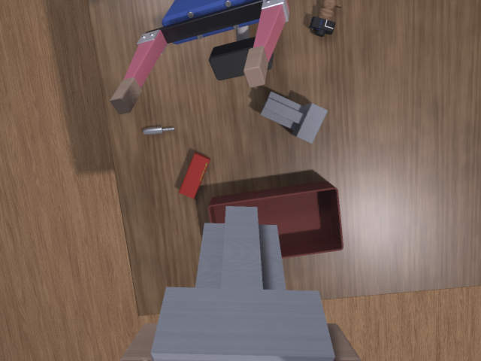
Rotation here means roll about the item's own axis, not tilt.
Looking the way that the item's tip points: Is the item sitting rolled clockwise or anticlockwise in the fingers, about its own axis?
Clockwise
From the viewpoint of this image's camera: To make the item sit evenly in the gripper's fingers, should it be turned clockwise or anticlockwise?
Anticlockwise
